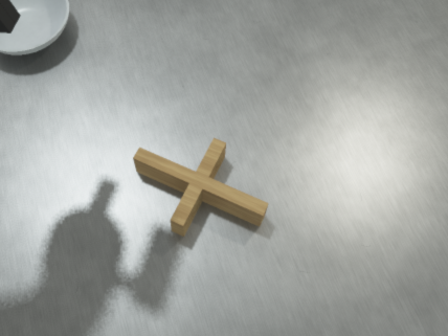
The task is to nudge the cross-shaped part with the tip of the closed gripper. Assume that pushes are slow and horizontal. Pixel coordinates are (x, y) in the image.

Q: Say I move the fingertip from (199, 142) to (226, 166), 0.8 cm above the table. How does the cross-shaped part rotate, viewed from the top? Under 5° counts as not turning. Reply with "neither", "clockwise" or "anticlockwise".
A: clockwise
